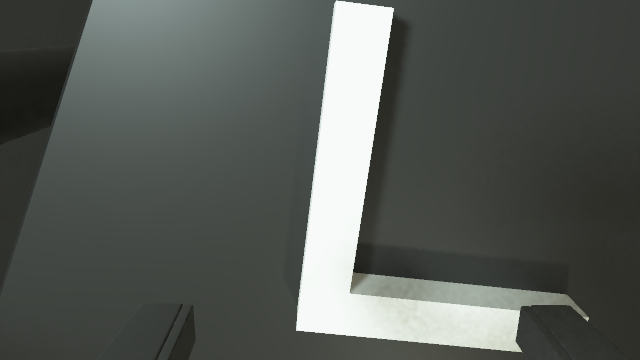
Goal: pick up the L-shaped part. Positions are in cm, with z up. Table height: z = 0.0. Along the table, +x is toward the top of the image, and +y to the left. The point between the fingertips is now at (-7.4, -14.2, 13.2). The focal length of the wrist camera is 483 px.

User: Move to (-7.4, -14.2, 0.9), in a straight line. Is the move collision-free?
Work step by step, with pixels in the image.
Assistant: Path of the gripper's tip: (356, 322) to (334, 169)
Height above the table: 13.2 cm to 0.9 cm
Nothing is in the way.
Answer: Yes

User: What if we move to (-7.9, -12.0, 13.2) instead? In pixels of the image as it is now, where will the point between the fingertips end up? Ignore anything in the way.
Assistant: (259, 344)

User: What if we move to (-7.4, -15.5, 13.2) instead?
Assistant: (416, 322)

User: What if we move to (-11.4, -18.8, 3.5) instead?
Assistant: (441, 272)

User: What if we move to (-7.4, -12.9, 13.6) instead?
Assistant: (300, 331)

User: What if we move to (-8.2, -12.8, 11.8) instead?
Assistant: (296, 317)
